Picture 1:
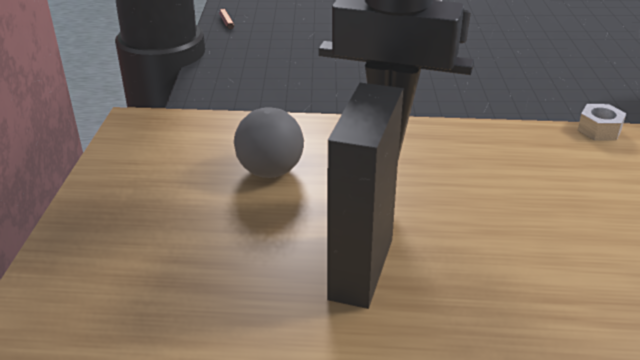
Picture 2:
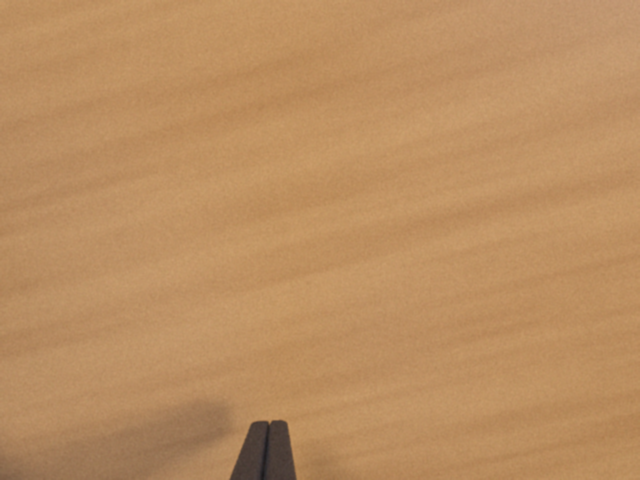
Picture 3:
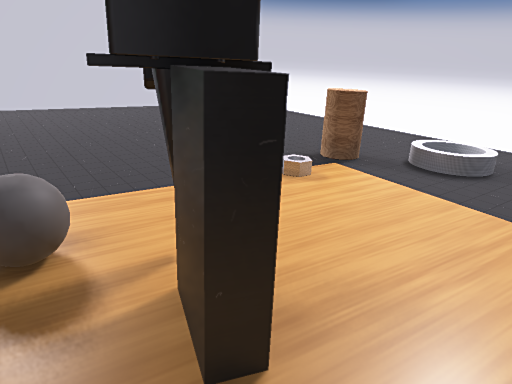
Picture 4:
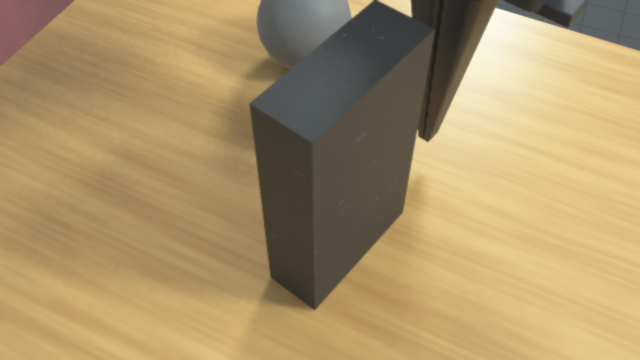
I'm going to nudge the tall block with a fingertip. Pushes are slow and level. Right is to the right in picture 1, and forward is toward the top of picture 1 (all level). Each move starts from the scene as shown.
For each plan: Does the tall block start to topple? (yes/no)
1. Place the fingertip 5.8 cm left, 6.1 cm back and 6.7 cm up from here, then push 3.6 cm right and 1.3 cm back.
yes
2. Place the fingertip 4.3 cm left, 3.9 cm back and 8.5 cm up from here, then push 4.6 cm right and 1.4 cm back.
yes
